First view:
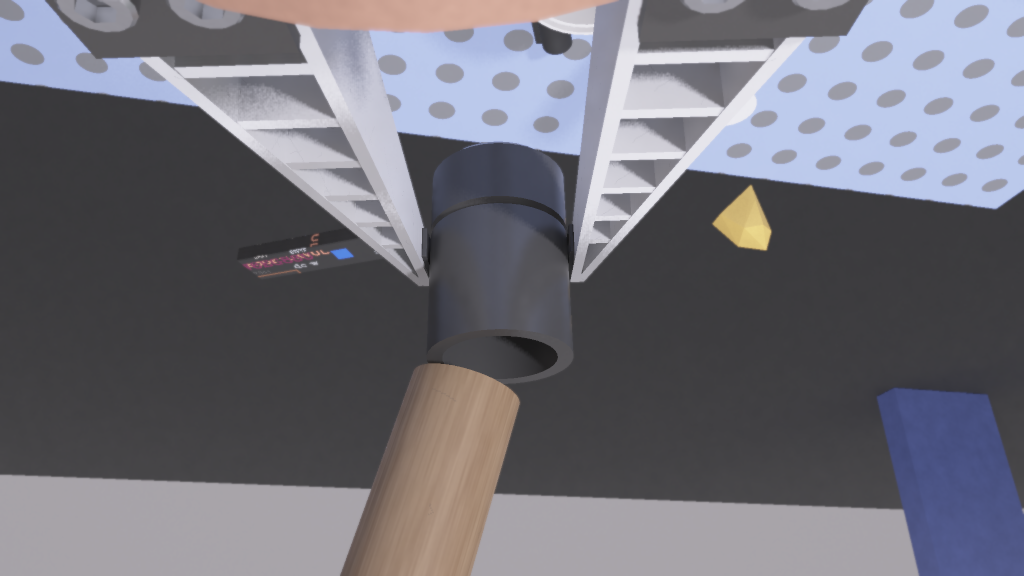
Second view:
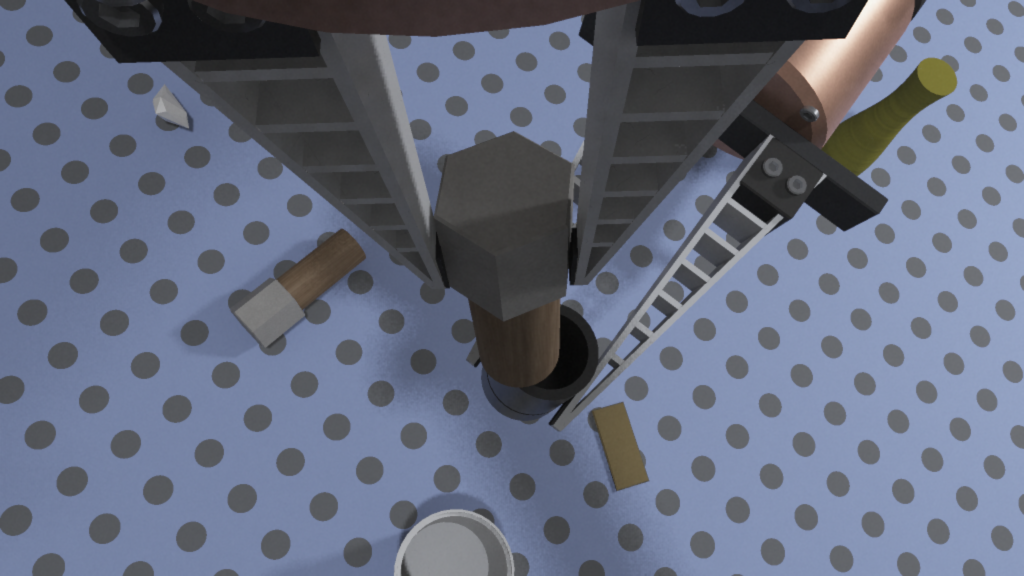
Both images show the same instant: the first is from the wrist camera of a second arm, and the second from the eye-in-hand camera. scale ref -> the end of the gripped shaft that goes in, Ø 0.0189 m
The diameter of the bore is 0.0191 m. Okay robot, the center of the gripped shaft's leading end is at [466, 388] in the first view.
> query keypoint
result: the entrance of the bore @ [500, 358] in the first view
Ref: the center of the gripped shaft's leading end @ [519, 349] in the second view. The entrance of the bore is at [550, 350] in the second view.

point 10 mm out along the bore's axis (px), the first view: [500, 417]
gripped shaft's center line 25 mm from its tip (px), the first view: [419, 534]
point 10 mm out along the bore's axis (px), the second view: [559, 340]
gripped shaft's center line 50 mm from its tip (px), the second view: [509, 235]
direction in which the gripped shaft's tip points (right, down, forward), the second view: [0.05, 0.48, 0.88]
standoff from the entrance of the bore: 3 mm
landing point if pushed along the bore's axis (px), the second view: [516, 352]
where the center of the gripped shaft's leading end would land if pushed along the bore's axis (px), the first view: [466, 371]
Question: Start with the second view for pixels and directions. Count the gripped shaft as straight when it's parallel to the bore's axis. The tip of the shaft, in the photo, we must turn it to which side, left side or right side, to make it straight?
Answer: left
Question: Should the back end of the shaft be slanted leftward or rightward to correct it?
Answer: It should be slanted rightward.
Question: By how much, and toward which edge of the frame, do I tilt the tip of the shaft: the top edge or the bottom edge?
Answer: 11° toward the top edge
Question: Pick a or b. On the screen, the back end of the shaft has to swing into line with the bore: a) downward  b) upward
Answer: a
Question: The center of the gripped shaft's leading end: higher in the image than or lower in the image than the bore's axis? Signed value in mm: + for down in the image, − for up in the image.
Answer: +1
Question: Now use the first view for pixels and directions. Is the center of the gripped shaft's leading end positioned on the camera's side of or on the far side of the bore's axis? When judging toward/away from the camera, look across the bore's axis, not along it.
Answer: far side
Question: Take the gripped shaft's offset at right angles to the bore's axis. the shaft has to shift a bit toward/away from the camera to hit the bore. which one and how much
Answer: toward, 6 mm
